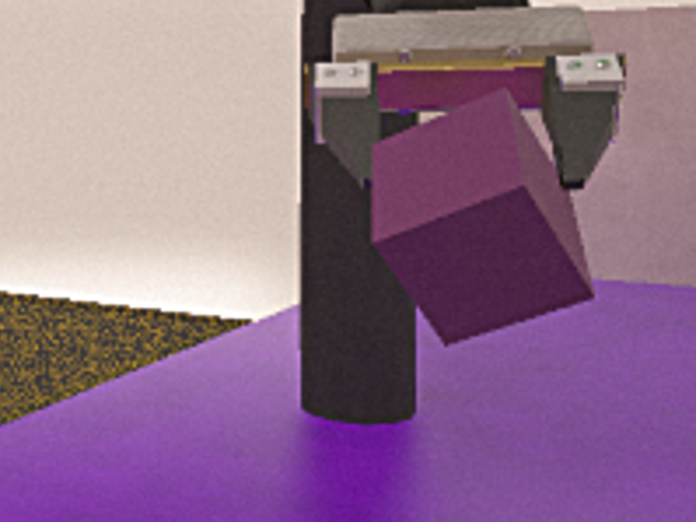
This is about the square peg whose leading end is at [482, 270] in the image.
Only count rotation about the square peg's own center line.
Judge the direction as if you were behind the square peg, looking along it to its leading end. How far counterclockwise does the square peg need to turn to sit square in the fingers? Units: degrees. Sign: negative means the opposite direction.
28
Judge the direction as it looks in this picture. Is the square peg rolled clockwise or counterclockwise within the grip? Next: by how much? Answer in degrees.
Counterclockwise, 28°
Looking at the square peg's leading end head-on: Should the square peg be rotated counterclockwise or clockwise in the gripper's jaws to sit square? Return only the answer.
Clockwise
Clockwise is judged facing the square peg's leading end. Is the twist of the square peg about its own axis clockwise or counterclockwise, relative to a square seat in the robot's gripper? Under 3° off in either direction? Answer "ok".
Counterclockwise
